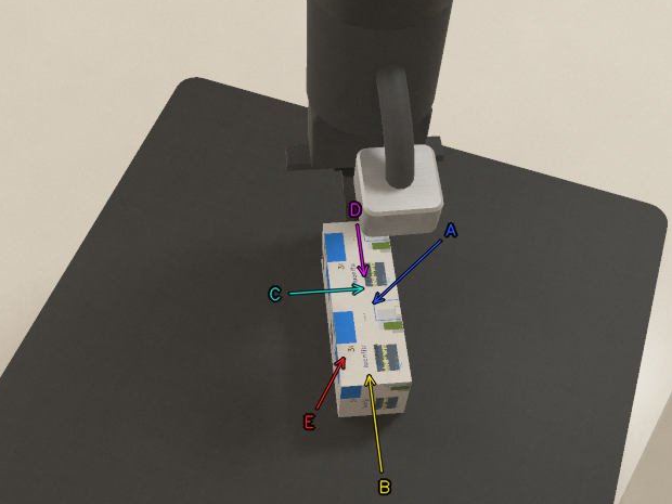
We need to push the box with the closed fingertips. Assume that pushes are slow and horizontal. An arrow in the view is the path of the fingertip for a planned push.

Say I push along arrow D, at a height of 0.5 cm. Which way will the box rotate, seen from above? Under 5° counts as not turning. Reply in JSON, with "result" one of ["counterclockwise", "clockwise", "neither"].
{"result": "neither"}
